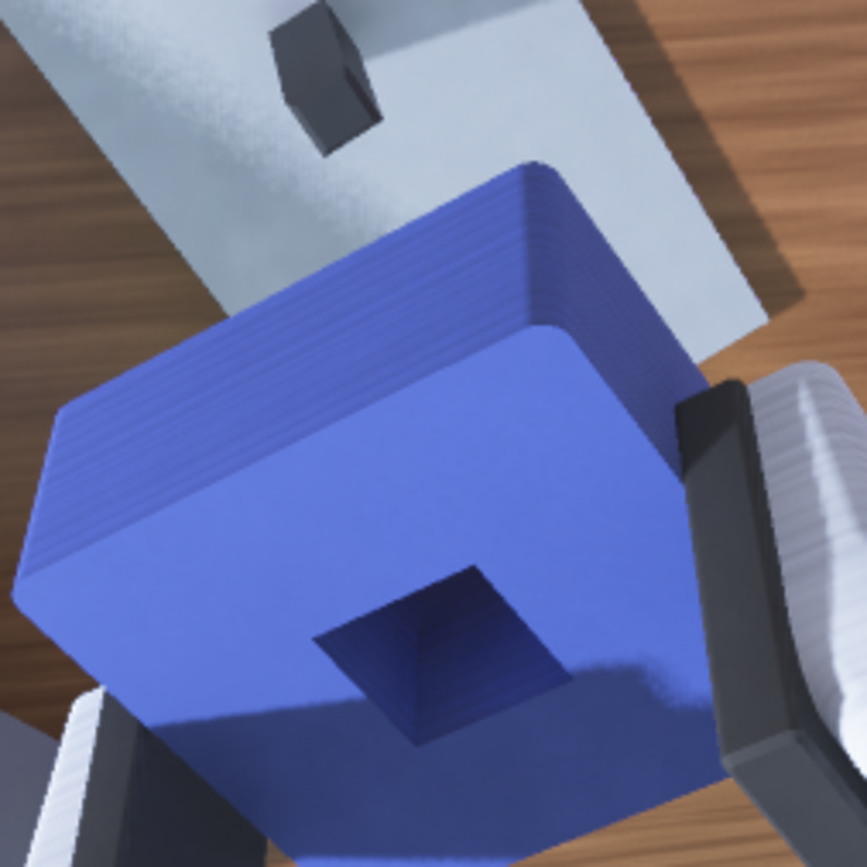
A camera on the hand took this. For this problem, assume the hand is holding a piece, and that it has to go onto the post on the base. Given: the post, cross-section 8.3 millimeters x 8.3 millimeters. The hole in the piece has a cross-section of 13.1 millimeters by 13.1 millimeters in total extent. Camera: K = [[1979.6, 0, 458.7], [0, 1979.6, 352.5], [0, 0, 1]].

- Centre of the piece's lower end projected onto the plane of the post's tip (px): x=330, y=99
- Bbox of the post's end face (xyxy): [297, 77, 373, 150]

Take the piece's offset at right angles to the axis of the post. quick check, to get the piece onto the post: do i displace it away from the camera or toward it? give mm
away from the camera, 2 mm

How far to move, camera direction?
2 mm away from the camera.
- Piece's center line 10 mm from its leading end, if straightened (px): x=466, y=551

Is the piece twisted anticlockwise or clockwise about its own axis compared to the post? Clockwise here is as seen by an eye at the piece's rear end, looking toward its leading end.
Anticlockwise

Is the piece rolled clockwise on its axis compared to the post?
No

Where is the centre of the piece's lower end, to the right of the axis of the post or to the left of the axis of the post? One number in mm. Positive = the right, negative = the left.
0
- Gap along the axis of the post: 86 mm

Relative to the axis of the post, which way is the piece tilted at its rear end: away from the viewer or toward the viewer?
Away

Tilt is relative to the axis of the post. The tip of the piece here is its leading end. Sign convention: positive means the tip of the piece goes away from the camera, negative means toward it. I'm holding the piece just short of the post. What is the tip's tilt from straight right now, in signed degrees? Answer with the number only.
-9
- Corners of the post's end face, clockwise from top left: x=297, y=107, x=343, y=77, x=373, y=121, x=327, y=150
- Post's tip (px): x=335, y=114
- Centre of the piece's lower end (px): x=445, y=480
